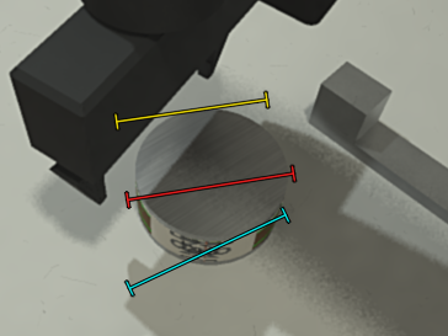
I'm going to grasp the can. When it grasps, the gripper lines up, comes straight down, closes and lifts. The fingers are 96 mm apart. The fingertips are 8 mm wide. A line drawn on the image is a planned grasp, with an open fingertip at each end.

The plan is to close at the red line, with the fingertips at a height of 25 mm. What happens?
It's held firmly, and lifts cleanly.
